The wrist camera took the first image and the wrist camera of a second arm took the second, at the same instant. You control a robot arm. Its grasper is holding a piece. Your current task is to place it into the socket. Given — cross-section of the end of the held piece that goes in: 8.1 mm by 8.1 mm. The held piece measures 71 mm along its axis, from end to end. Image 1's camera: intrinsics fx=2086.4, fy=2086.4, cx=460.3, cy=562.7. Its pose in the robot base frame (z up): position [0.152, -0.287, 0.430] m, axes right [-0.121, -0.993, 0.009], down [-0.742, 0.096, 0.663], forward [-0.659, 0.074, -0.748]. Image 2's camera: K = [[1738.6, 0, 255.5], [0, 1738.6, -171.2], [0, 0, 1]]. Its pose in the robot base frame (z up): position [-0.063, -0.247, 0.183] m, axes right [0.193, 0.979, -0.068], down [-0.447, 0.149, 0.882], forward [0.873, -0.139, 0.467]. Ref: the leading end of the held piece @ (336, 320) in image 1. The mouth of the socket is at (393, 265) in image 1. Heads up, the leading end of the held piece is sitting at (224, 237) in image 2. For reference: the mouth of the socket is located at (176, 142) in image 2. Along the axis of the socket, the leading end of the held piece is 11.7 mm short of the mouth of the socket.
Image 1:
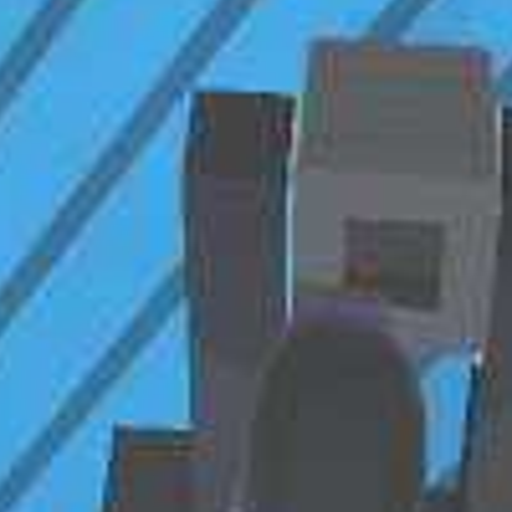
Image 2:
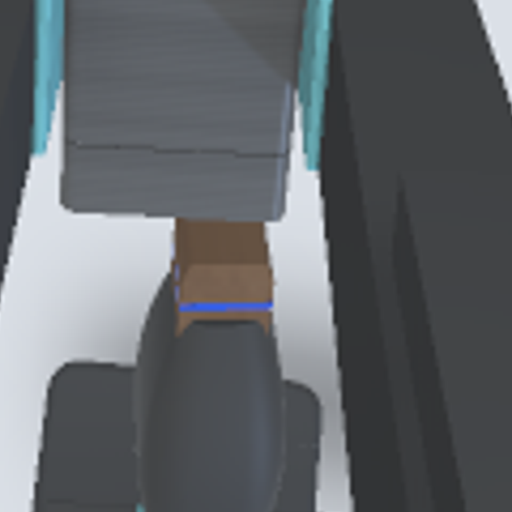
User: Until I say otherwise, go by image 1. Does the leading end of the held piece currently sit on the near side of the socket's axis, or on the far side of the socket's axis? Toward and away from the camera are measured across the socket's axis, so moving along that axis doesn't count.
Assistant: near side
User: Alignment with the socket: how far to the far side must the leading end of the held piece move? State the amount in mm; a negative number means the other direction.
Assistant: 1.3
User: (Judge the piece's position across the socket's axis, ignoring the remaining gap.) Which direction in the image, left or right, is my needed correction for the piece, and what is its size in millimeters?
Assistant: Right, 4.7 mm
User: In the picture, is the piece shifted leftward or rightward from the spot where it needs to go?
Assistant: It's shifted leftward.
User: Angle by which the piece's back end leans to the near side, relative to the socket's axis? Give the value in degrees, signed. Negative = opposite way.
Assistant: 0.0
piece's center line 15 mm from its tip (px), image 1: (331, 423)
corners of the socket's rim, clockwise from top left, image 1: (345, 218), (446, 224), (439, 310), (341, 305)
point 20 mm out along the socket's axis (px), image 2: (166, 312)
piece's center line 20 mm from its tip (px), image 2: (210, 394)
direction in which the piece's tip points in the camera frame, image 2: [0.08, -0.86, -0.51]
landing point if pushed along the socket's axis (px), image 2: (233, 135)
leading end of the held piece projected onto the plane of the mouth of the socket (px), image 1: (340, 250)
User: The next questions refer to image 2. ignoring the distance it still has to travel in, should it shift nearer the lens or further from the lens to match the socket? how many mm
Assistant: nearer the lens, 1.3 mm
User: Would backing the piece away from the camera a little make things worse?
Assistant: Yes
